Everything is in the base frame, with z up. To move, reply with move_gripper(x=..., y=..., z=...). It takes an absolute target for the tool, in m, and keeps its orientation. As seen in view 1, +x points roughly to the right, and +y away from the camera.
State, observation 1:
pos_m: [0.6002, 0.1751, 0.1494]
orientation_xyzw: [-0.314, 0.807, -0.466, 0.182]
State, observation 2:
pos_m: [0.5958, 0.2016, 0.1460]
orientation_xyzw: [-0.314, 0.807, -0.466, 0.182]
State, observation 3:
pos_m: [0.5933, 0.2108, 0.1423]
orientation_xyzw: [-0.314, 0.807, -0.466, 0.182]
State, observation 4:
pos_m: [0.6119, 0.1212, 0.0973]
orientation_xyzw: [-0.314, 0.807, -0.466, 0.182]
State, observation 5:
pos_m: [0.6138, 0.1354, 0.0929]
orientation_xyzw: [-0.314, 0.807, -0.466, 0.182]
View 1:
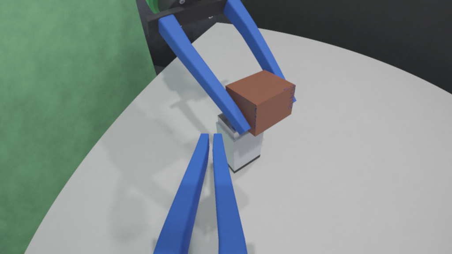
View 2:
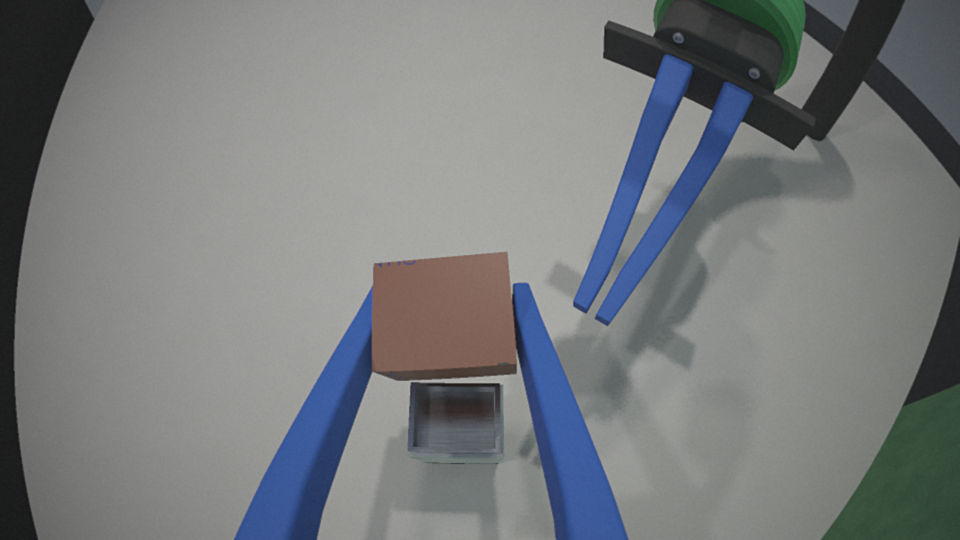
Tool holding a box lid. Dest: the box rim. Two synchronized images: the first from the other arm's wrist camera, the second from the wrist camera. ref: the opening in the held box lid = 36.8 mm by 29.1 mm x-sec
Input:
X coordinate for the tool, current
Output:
0.6138

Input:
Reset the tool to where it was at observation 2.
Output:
move_gripper(x=0.5958, y=0.2016, z=0.1460)

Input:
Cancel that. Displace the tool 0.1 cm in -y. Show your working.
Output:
Now at [0.6138, 0.1354, 0.0929]
Move by [0.0000, -0.0010, 0.0000]
x: 0.6138 + 0.0000 = 0.6138
y: 0.1354 - 0.0010 = 0.1344
z: 0.0929 + 0.0000 = 0.0929
Final answer: move_gripper(x=0.6138, y=0.1344, z=0.0929)
